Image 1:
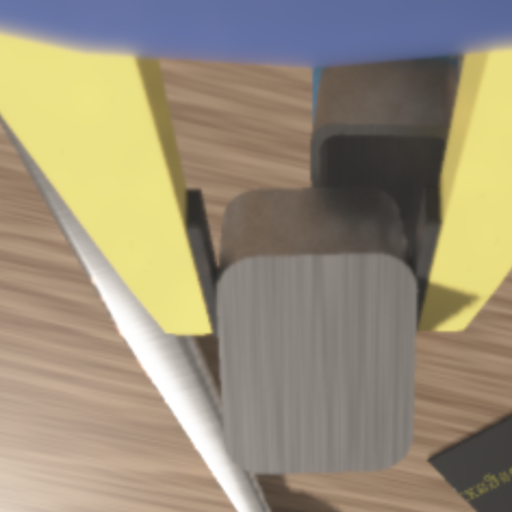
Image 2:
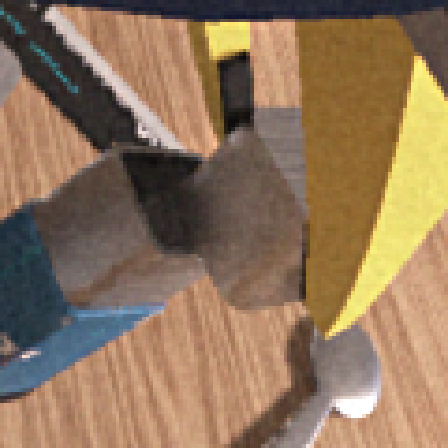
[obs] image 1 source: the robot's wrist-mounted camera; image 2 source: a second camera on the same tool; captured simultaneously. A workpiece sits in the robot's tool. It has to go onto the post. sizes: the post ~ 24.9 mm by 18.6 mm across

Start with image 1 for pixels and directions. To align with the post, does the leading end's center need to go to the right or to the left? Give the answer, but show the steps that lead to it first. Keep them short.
Leading end at [312, 290], post at [384, 212]
Gap along the axis ≈ 3.2 mm
Pushed straight on, it lands at [313, 276]
Its miss has a component of 65.1 px to the left
Scale that way ≈ 7.74 px/mm
Offset = 65.1 / 7.74 = 8.4 mm
Answer: Right
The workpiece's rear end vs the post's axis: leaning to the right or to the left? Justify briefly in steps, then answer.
Leading end at [312, 290]
20 mm back along its center line: [317, 367]
If it were straight, that would be at [300, 390]
The difference has a component of 15.3 px to the right
At about 8.55 px/mm, that's 15.3 / 8.55 = 1.8 mm
Its rear end leans asin(1.8 / 20) = 5° that way, so its leading end points to the left
Answer: Right
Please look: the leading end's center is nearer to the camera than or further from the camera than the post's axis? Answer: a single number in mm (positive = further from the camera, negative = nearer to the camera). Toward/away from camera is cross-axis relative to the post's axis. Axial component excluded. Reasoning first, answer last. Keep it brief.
Image 1: leading end at [312, 290], post at [384, 212]
Image 2: leading end at [257, 242], post at [182, 200]
Let g be the gap along the axis, d the offset away from image 1's camera, and s the offset to the right in image 1
s ≈ -8.4 mm
In image 1 it looks 10.5 mm out along the axis: 0.53 g + 0.85 d + 0.04 s = 10.5
In image 2 it looks 6.0 mm out along the axis: 0.86 g + 0.46 d + 0.21 s = 6.0
Solving: g = 3.3 mm, d = 10.7 mm
Answer: 10.7
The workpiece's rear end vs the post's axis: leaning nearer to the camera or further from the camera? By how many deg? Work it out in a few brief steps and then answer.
If it were straight, the workpiece would be seen about 36° from end-on
It's seen about 26° from end-on
Its rear end leans 36 - 26 = 10° nearer to the camera, so its leading end points further from the camera
Answer: Nearer, 10°
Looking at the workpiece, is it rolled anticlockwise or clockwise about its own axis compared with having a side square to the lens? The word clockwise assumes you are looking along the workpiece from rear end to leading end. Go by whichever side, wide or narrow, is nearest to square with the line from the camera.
Clockwise
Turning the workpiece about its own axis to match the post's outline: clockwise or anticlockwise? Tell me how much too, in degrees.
0°
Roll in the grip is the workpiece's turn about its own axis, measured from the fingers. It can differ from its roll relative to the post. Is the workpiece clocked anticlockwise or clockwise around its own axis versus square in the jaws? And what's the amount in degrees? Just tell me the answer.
0°
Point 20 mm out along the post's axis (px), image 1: [380, 305]
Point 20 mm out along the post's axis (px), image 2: [282, 133]
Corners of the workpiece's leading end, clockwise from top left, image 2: [160, 188], [280, 179], [345, 292], [229, 317]
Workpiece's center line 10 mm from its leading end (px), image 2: [297, 207]
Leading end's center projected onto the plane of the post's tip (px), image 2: [242, 252]
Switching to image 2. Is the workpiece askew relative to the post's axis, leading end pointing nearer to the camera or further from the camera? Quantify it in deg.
Further, 7°
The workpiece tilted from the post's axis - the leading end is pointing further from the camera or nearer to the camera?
Further
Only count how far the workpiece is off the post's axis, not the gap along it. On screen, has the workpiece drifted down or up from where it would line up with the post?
Down
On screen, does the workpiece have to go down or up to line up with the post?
Up
